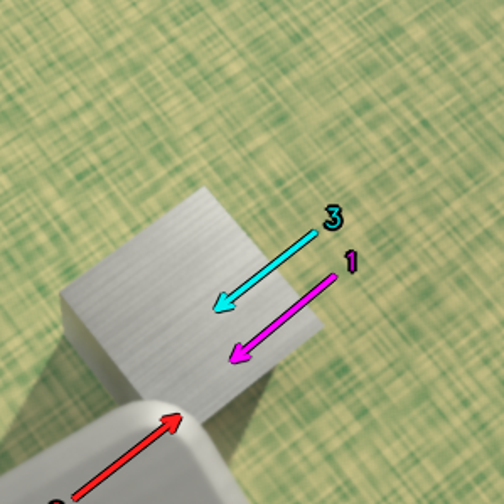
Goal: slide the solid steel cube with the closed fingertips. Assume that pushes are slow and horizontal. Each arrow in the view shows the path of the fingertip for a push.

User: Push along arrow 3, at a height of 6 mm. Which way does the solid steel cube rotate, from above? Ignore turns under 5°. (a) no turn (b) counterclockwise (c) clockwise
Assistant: a

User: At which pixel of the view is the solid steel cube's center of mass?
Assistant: (179, 330)

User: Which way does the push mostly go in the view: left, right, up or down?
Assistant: left
